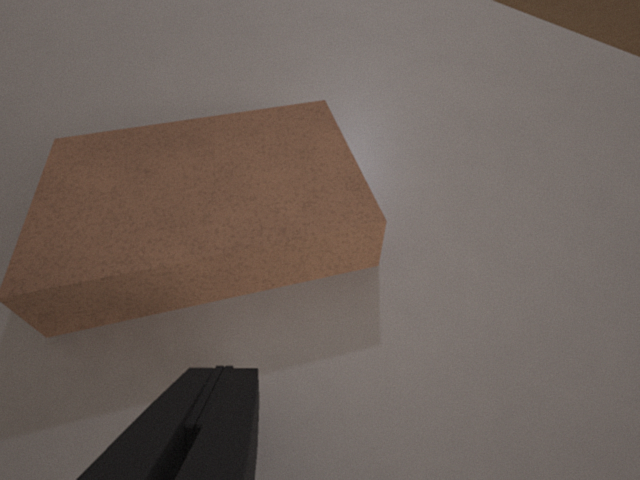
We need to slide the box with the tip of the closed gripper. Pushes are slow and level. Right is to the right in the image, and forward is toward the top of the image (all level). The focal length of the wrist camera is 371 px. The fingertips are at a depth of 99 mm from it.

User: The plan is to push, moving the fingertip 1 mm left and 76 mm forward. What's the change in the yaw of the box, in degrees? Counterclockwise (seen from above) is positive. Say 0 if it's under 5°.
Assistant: 19

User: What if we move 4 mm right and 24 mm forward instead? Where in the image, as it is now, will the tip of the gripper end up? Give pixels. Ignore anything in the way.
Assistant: [251, 301]

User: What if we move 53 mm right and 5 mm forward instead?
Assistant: [421, 360]
